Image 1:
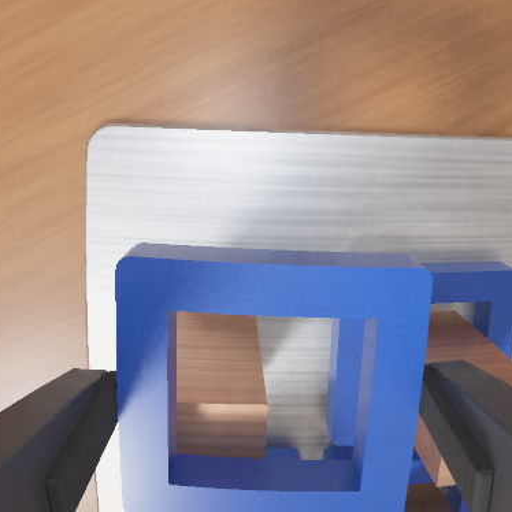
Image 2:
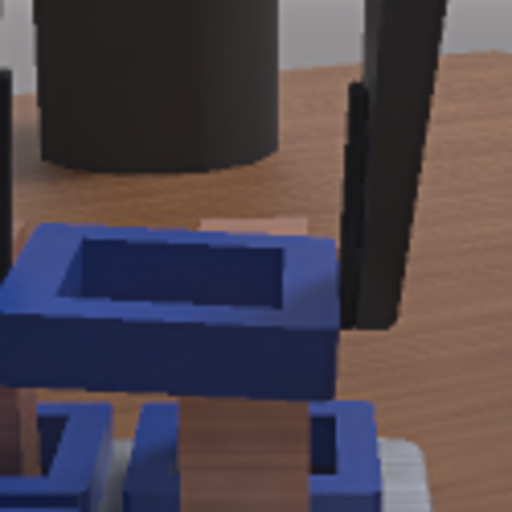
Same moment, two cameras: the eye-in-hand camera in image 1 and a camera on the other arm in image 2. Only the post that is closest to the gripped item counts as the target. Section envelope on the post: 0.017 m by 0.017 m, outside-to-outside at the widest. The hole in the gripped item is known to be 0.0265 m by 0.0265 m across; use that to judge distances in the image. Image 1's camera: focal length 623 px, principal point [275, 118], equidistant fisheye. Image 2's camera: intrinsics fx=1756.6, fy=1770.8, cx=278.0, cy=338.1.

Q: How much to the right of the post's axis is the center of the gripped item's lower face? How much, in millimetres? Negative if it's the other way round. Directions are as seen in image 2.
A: -9.1
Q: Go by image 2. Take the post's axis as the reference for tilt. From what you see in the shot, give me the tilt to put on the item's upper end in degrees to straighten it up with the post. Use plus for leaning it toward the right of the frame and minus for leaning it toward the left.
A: -3°
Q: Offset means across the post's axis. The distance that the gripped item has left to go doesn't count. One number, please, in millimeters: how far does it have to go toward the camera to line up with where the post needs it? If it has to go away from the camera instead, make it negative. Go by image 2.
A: -12.4 mm
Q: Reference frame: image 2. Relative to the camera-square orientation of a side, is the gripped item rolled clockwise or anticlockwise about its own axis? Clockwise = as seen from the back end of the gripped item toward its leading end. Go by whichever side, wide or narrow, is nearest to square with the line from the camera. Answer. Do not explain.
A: clockwise
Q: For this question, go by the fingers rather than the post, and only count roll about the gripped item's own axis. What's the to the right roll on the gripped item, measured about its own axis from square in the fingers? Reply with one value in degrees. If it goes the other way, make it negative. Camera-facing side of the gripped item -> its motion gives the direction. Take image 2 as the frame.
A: -4
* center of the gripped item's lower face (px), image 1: [268, 382]
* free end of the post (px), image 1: [209, 451]
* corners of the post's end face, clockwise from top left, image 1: [152, 400], [267, 404], [263, 496], [155, 492]
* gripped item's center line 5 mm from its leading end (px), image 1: [268, 396]
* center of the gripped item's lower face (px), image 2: [174, 340]
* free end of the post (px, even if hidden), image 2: [244, 318]
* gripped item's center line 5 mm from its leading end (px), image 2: [175, 302]
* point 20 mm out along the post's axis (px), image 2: [242, 169]
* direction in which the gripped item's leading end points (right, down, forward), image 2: [-0.05, 0.95, 0.31]
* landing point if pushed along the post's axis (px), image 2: [174, 350]
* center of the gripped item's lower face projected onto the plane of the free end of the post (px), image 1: [267, 378]
